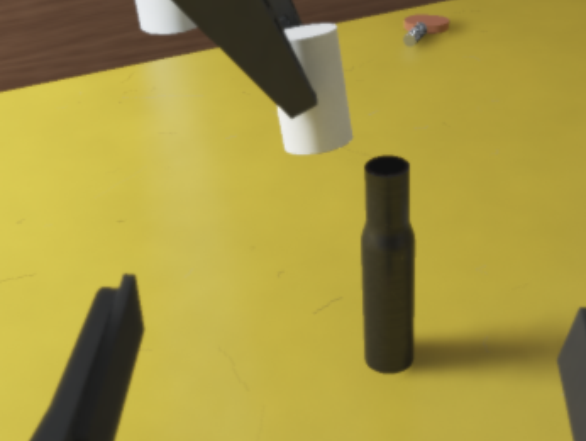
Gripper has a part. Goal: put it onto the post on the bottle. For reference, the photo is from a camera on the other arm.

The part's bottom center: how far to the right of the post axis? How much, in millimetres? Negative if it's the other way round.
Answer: -17.0

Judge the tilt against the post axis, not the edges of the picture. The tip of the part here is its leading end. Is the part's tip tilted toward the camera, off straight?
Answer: Yes.

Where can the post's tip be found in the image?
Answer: [387, 165]

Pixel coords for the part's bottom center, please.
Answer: [319, 143]

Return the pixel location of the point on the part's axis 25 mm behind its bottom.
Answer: [302, 42]

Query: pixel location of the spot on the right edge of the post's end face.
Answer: [410, 164]

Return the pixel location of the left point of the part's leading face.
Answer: [285, 148]

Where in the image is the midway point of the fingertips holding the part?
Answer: [305, 88]

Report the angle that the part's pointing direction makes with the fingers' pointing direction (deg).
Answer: 24 degrees

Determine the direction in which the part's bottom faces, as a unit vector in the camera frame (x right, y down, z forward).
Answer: [0.16, 0.89, 0.44]

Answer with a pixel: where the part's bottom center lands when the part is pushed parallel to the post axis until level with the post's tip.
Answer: [320, 167]
